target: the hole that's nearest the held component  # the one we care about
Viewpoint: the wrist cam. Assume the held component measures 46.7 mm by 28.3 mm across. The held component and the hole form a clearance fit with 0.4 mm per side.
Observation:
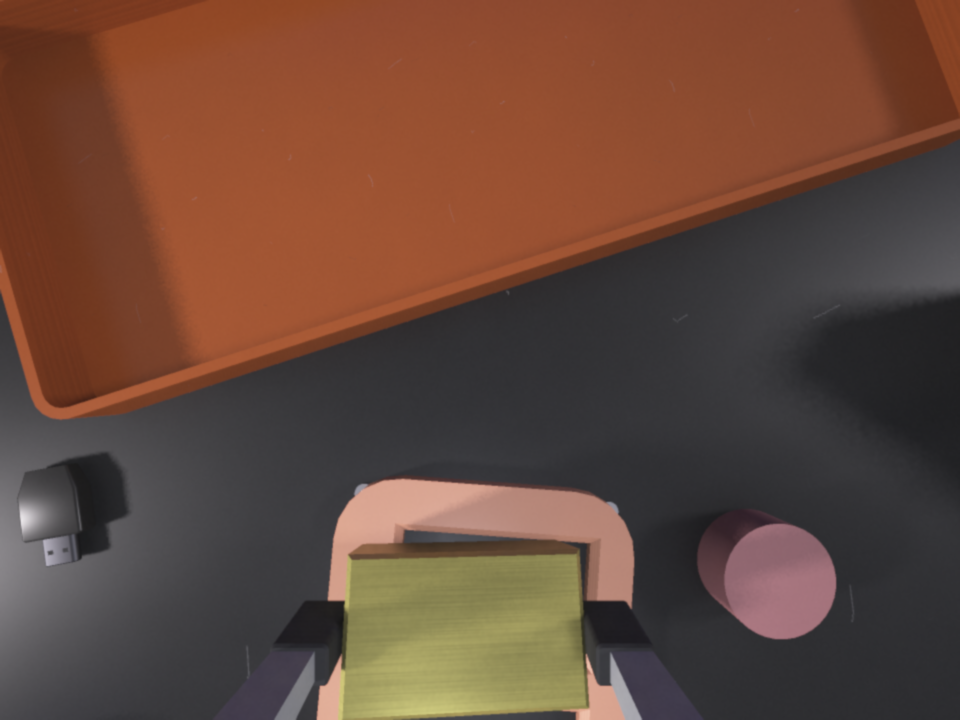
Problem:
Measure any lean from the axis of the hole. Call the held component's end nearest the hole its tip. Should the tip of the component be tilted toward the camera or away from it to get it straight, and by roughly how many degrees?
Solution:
Toward the camera, 13°
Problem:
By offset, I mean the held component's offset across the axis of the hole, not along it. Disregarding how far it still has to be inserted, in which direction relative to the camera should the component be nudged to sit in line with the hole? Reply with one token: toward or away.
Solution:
away
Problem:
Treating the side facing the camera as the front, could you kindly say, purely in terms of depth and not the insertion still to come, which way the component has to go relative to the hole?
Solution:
Toward the back
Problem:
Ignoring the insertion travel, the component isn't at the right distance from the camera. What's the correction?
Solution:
Move it farther from the camera.
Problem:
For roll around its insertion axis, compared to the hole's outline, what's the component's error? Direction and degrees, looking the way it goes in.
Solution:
Counterclockwise 4°
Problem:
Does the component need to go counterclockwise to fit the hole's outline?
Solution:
No
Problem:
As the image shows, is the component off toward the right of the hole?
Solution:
No
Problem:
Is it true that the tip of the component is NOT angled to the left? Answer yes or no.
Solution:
no
